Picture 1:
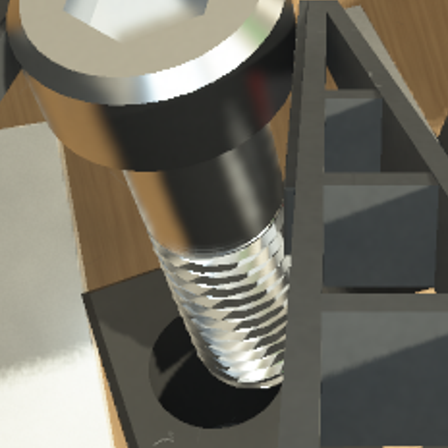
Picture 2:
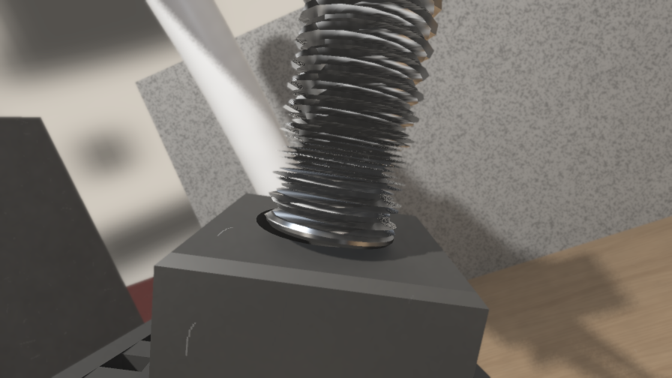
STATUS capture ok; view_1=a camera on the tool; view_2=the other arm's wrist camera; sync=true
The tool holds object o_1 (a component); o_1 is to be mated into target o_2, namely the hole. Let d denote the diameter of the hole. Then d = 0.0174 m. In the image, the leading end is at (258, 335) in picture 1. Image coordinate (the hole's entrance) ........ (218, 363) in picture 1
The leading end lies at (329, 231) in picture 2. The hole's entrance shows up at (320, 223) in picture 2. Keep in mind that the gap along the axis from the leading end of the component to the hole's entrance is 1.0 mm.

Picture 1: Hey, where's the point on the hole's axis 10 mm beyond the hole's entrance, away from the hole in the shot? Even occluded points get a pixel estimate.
(212, 324)
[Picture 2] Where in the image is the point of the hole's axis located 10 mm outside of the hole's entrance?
(330, 151)
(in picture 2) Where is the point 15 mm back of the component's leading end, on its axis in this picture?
(352, 107)
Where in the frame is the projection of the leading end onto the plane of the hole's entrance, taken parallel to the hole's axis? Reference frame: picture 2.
(328, 238)
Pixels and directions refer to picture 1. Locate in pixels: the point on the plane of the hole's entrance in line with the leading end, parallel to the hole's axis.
(258, 338)
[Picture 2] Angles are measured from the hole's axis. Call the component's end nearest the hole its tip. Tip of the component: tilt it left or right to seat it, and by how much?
Right by 2.7°
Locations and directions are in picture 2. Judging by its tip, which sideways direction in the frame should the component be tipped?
Right
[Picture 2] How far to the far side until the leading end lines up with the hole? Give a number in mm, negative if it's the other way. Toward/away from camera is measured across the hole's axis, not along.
5.9
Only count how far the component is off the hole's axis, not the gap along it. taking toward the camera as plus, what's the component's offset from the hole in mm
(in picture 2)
+5.9 mm
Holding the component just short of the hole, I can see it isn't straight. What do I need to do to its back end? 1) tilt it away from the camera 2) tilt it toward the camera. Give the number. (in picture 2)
2
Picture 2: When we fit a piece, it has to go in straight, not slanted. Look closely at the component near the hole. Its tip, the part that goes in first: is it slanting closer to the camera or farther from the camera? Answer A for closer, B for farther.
A
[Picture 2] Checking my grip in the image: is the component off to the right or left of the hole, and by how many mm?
Right, 1.2 mm
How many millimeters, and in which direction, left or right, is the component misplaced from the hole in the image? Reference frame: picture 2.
1.2 mm, right
